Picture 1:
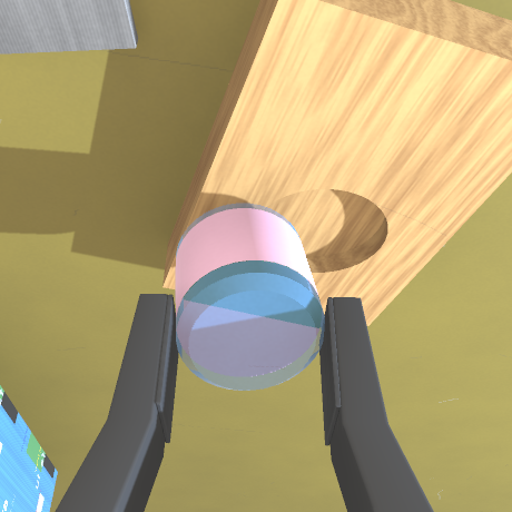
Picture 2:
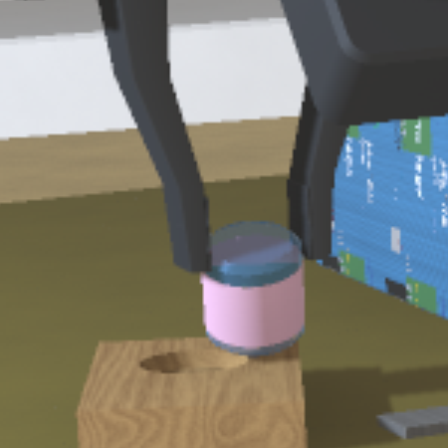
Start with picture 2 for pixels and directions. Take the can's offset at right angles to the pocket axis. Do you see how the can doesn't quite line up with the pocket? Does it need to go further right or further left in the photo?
It needs to go further left.
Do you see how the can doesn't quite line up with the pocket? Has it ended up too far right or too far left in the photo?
It's ended up too far right.
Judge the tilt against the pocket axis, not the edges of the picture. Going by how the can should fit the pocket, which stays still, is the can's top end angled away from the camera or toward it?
The top end is angled 22 degrees toward the camera.
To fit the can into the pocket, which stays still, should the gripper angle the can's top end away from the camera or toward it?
Angle the top end 22 degrees away from the camera.
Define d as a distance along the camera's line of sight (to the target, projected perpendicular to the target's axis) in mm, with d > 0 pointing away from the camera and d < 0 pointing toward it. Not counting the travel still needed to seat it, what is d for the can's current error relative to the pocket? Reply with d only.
4.4
